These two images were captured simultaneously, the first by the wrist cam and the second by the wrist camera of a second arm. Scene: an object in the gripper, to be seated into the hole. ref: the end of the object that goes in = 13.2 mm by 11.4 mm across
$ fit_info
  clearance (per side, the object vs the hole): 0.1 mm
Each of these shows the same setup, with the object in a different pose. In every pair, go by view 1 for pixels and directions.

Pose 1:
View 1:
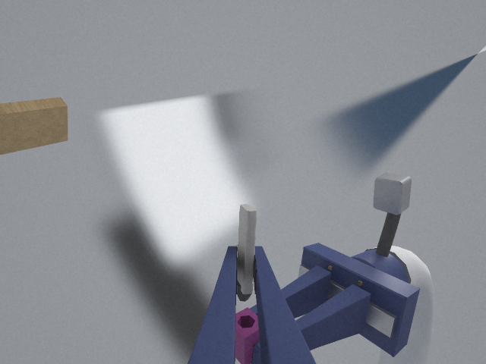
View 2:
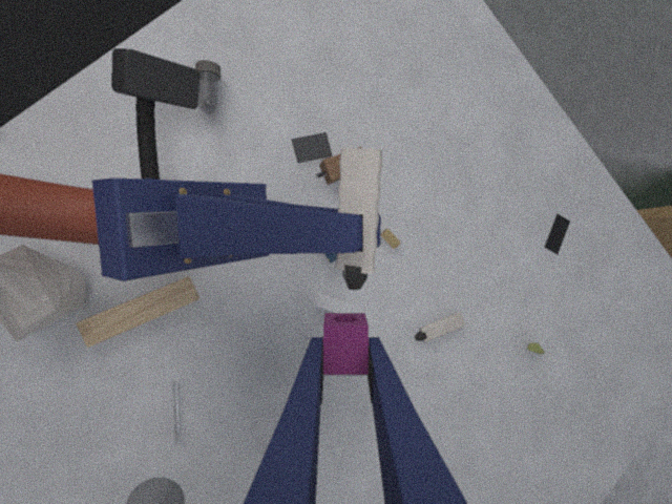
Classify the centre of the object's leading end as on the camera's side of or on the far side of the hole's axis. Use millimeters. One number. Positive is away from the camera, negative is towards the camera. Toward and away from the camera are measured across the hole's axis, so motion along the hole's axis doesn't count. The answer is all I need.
4
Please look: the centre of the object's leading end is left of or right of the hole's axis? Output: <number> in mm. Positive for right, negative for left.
-2
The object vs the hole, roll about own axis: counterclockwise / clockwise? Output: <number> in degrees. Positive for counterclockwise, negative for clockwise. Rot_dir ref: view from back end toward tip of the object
-20

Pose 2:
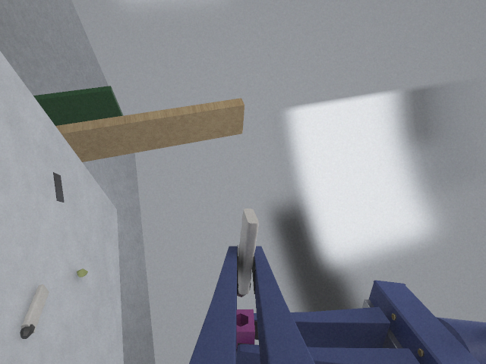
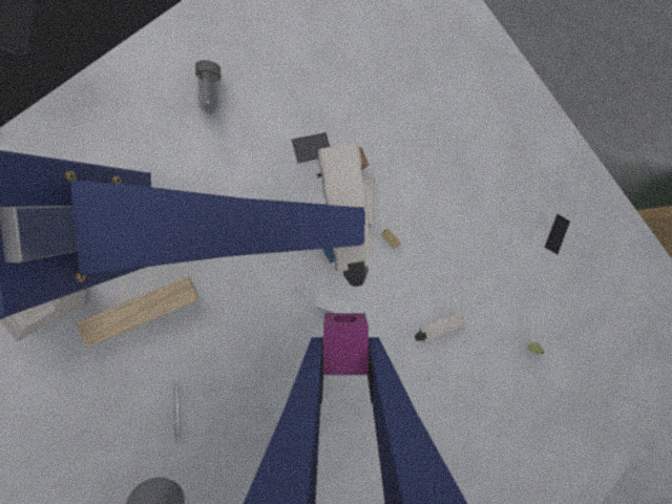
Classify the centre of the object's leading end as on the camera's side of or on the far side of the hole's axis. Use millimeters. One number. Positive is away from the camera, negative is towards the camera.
6
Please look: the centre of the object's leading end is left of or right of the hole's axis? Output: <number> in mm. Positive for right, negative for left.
0
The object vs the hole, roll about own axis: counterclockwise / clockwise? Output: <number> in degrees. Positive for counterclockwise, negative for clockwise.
10

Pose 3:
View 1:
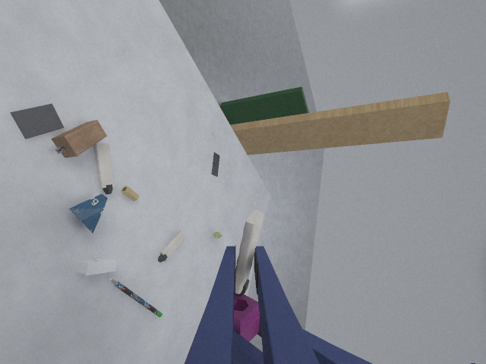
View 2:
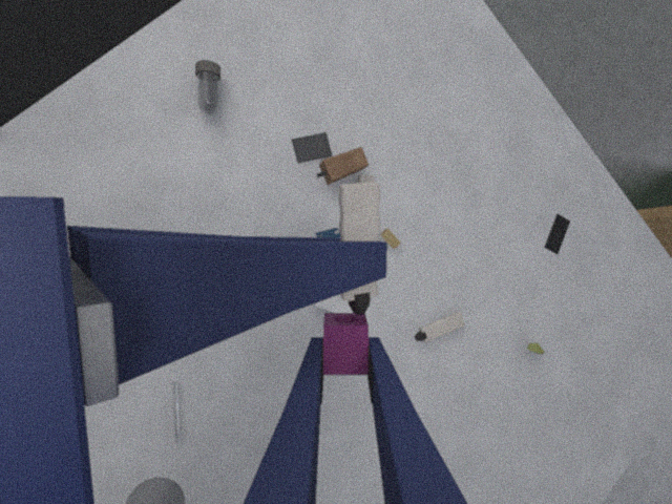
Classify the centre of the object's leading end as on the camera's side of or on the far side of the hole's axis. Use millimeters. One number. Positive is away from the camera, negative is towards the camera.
11
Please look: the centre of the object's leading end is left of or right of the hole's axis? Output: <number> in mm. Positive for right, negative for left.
-1
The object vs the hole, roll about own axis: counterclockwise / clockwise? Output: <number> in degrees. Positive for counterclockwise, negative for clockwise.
18
